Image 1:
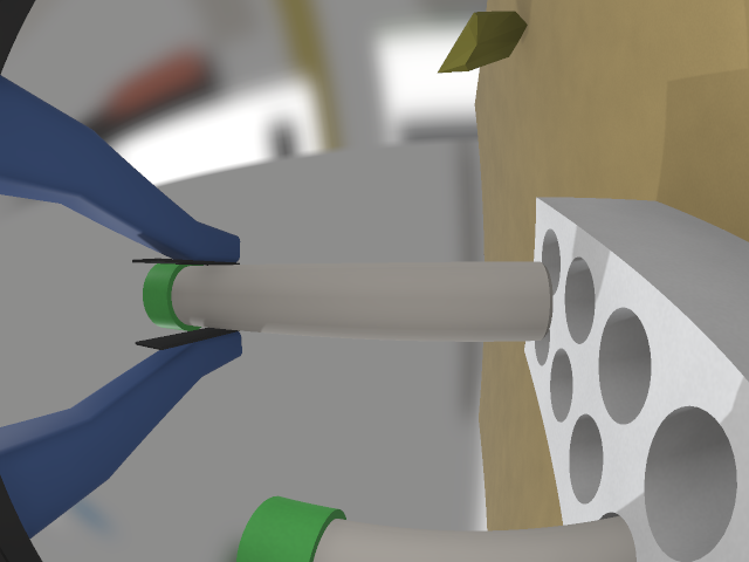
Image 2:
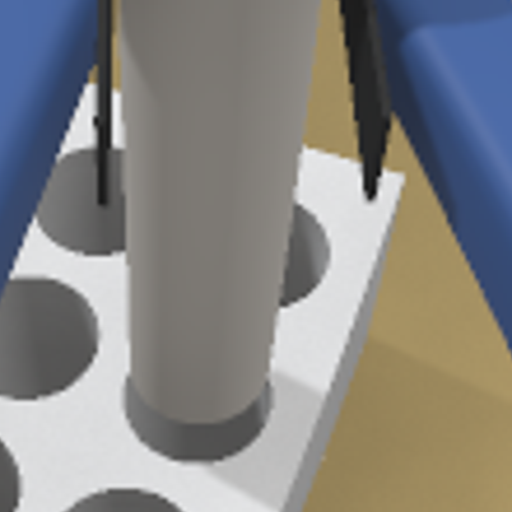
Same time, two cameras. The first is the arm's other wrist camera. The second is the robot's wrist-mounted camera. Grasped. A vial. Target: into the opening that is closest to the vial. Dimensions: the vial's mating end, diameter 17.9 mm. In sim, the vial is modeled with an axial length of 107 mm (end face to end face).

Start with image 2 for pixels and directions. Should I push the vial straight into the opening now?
Yes. It's lined up and straight, so slide it straight in.
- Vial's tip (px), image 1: x=543, y=301
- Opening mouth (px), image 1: x=578, y=300
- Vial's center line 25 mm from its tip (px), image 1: x=435, y=301
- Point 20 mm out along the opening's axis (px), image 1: x=496, y=302
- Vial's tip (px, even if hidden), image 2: x=199, y=365
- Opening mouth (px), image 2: x=197, y=396
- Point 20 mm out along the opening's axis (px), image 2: x=200, y=325
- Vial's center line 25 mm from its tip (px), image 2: x=205, y=265
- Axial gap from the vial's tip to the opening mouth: 8.8 mm
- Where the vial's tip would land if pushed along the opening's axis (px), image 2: x=198, y=395
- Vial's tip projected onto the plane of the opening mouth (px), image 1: x=577, y=300
